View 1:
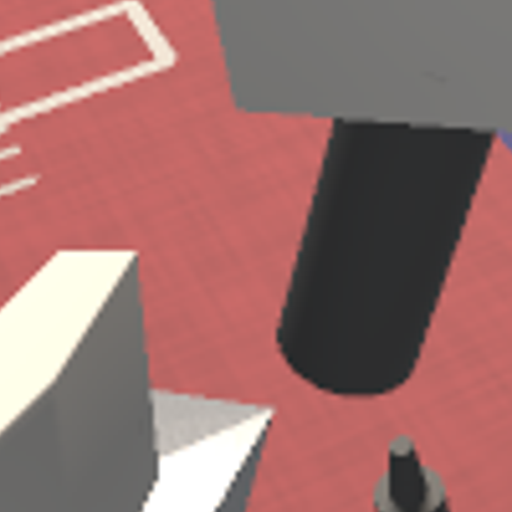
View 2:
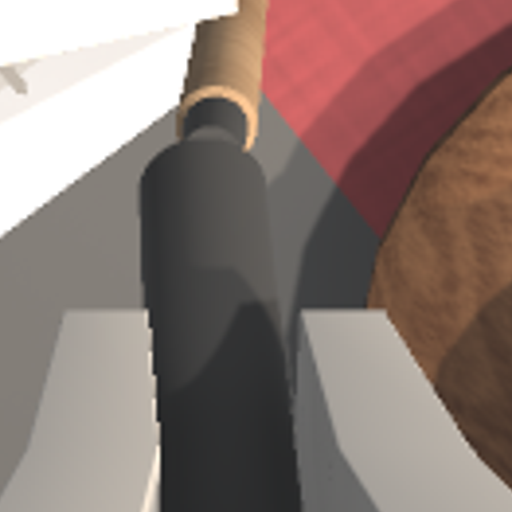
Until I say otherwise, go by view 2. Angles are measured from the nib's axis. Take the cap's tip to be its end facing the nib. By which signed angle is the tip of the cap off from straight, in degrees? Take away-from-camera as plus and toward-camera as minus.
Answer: -18°
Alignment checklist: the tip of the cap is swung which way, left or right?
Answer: left
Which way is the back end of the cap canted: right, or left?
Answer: It's canted right.
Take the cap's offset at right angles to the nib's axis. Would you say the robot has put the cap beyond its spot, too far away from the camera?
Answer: No
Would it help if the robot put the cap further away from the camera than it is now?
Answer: Yes
